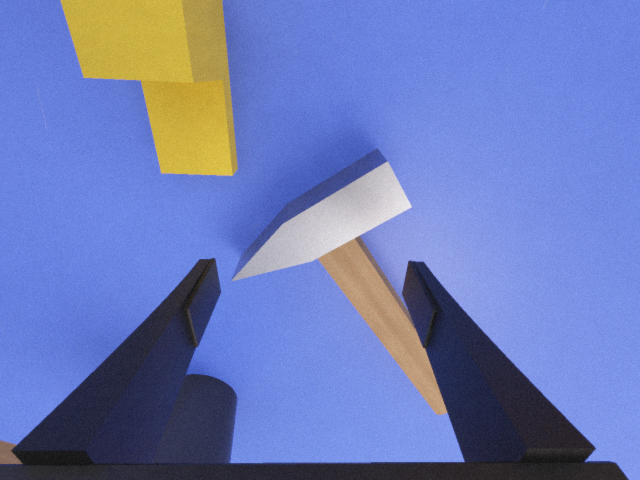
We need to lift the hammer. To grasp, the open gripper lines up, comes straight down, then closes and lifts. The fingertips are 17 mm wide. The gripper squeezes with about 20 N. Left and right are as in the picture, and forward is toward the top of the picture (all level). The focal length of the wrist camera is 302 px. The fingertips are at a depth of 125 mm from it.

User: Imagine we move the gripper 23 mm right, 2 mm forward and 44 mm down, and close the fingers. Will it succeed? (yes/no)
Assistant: no

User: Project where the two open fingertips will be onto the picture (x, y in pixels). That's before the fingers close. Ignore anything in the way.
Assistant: (283, 223) and (425, 225)
